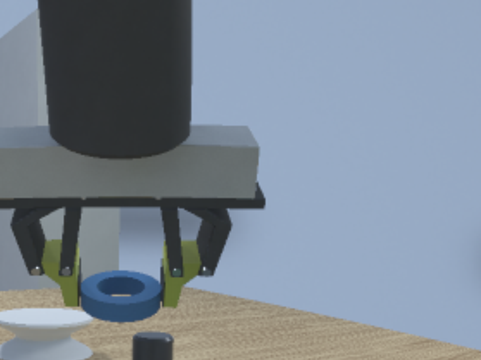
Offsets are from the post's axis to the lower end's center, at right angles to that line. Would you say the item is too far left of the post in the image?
Yes
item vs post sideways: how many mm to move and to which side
18.0 mm, right
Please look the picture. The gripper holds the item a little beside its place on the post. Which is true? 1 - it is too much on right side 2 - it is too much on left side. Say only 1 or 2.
2
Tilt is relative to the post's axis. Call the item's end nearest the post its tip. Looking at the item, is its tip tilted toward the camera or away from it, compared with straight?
away
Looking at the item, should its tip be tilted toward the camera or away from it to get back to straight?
toward
